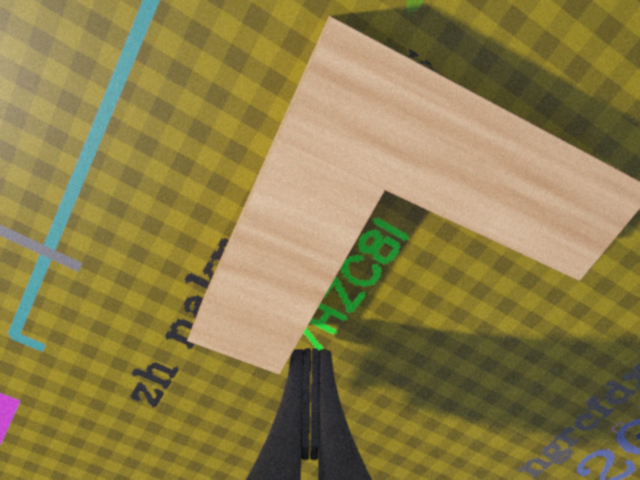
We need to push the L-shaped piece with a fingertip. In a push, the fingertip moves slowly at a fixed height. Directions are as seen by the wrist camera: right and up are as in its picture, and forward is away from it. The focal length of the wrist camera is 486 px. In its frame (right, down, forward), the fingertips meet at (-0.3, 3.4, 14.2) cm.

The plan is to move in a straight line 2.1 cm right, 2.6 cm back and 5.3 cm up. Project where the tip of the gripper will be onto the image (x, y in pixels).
(397, 158)

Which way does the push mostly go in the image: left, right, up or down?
up

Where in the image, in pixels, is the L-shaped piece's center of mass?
(379, 195)

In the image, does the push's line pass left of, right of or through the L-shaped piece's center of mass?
Through it

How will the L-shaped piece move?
It slides along with almost no turn.

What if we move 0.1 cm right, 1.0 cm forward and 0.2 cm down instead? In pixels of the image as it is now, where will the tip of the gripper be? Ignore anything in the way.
(314, 353)

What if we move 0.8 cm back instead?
(309, 362)

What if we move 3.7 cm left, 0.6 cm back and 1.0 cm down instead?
(177, 398)
